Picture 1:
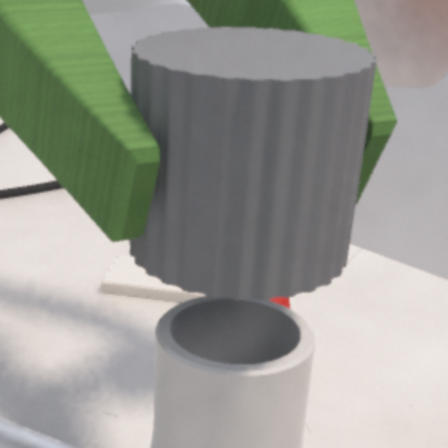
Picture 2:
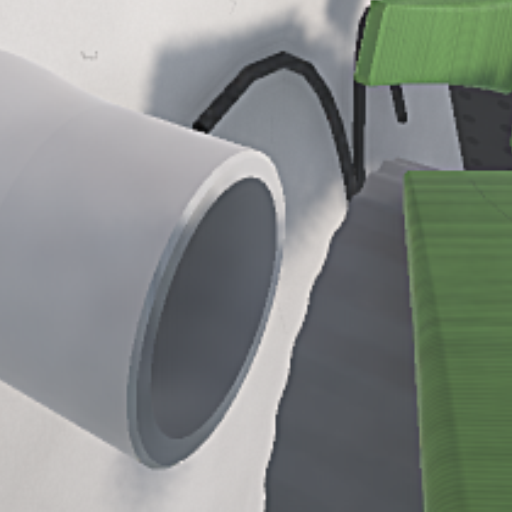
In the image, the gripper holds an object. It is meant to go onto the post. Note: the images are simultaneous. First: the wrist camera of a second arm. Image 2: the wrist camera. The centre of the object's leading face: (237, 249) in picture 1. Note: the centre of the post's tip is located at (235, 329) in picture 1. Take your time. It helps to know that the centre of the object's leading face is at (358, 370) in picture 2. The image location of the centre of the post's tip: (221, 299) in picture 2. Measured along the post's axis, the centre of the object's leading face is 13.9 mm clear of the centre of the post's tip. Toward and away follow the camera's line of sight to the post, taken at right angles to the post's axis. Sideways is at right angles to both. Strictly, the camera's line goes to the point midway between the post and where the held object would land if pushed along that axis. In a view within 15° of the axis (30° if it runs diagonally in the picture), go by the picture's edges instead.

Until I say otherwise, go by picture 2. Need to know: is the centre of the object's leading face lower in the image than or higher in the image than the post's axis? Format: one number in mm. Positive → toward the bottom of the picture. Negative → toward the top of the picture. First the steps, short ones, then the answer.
Leading end at (358, 370), post at (221, 299)
Gap along the axis ≈ 13.9 mm
Pushed straight on, it lands at (218, 308)
Its miss has a component of 9.0 px toward the bottom of the picture
Scale that way ≈ 13.04 px/mm
Offset = 9.0 / 13.04 = 0.7 mm
=> 0.7

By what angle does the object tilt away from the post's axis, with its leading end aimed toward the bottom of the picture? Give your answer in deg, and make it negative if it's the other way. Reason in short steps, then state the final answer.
Leading end at (358, 370)
10 mm back along its center line: (477, 422)
If it were straight, that would be at (477, 423)
The difference has a component of 0.8 px toward the top of the picture
At about 15.97 px/mm, that's 0.8 / 15.97 = 0.1 mm
Its tail end leans asin(0.1 / 10) = 1° that way, so its leading end points toward the bottom of the picture
=> 1
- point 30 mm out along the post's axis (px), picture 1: (248, 148)
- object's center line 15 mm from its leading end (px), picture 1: (244, 154)
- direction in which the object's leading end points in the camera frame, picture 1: [-0.02, 0.87, 0.49]
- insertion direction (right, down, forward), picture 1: [-0.02, 0.87, 0.48]
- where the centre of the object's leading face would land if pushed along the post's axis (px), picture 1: (231, 328)
